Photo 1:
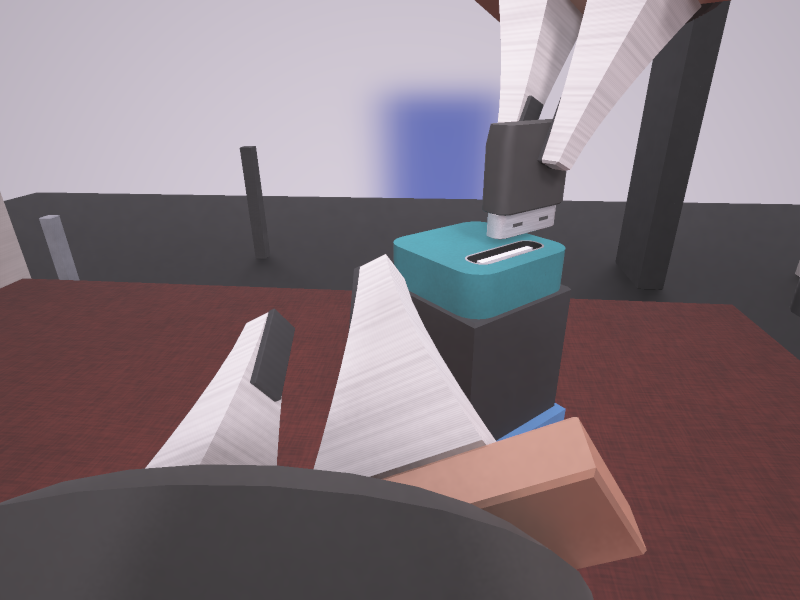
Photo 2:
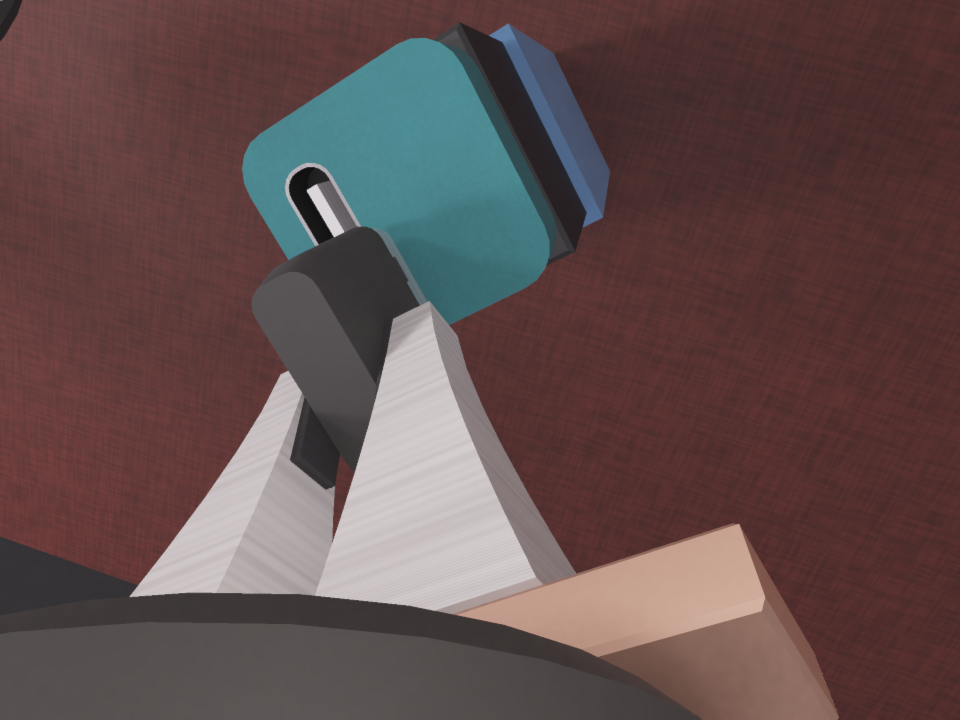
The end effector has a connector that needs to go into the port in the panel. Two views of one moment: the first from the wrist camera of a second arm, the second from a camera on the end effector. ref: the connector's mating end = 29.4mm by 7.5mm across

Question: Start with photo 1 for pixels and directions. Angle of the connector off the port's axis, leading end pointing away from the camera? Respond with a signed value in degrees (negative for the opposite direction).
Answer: 0
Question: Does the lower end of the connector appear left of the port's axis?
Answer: No
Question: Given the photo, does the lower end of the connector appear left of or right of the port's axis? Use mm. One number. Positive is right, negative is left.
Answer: 4
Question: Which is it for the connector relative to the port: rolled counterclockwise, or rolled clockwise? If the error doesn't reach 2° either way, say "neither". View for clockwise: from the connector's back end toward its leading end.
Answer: neither
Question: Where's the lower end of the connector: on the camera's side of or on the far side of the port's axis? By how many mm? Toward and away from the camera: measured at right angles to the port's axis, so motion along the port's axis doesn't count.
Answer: 15 mm to the far side
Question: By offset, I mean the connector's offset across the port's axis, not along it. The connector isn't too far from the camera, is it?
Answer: Yes, it is.
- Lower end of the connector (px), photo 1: [521, 230]
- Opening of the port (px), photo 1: [505, 251]
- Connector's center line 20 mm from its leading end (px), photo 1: [526, 170]
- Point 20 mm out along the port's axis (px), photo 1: [511, 188]
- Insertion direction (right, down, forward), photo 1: [0.01, 0.91, 0.41]
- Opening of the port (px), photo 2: [344, 247]
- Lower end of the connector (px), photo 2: [407, 305]
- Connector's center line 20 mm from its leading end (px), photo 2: [369, 342]
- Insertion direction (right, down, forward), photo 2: [0.18, -0.34, 0.92]
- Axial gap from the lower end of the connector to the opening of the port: 3 mm
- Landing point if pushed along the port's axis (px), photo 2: [412, 301]
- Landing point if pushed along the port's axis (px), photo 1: [520, 238]
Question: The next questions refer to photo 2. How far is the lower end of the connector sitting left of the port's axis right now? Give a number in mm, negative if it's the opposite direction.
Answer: -12
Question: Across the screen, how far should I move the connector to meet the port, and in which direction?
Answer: 12 mm to the left
